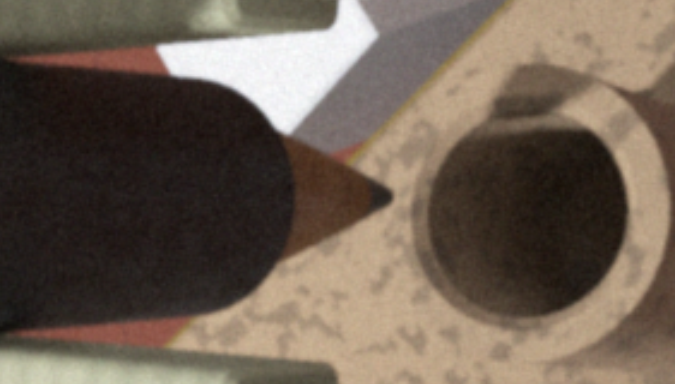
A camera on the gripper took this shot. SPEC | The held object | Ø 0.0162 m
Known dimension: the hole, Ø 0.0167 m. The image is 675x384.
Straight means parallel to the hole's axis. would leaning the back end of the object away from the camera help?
yes
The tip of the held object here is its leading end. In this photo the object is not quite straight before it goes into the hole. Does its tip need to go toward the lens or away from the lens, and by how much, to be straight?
Toward the lens, 3°
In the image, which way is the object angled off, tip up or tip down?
Tip up
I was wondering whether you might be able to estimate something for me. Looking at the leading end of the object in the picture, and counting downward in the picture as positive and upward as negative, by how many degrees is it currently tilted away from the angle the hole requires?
-5°
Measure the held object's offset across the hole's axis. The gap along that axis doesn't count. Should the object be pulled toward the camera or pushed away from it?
pulled
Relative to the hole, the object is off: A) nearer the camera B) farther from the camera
B
